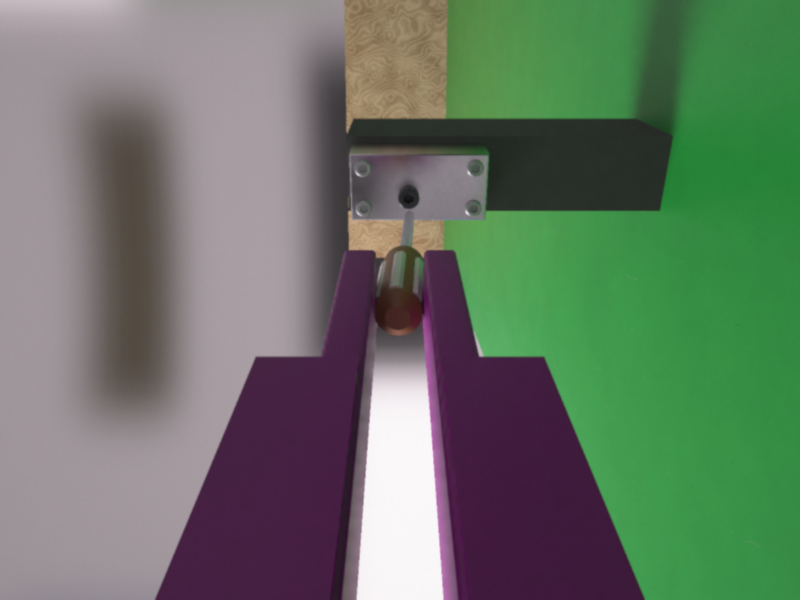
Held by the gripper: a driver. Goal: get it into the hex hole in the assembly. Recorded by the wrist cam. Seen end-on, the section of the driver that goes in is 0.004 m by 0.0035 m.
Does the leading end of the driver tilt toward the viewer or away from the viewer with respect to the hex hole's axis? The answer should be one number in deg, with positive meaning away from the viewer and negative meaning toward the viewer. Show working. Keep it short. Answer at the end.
Leading end at [409, 215]
50 mm back along its center line: [404, 259]
If it were straight, that would be at [411, 262]
The difference has a component of 3.3 px toward the viewer
At about 2.98 px/mm, that's 3.3 / 2.98 = 1.1 mm
Its rear end leans asin(1.1 / 50) = 1° that way, so its leading end points away from the viewer
So: +1
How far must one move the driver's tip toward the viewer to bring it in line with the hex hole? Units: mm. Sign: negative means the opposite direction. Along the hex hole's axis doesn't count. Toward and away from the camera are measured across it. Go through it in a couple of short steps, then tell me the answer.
Leading end at [409, 215], hex hole at [408, 199]
Gap along the axis ≈ 14.8 mm
Pushed straight in, it lands at [409, 204]
Its miss has a component of 5.2 px away from the viewer
Scale that way ≈ 2.4 px/mm
Offset = 5.2 / 2.4 = 2.2 mm
So: +2.2
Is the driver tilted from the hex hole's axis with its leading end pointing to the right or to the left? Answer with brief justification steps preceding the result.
Leading end at [409, 215]
50 mm back along its center line: [404, 259]
If it were straight, that would be at [411, 262]
The difference has a component of 7.2 px to the left
At about 3.2 px/mm, that's 7.2 / 3.2 = 2.2 mm
Its rear end leans asin(2.2 / 50) = 3° that way, so its leading end points to the right
So: right
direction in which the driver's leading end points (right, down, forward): [0.05, -0.40, 0.92]
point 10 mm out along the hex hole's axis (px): [409, 206]
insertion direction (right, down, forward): [0.00, -0.42, 0.91]
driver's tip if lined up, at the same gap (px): [409, 209]
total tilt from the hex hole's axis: 3 degrees
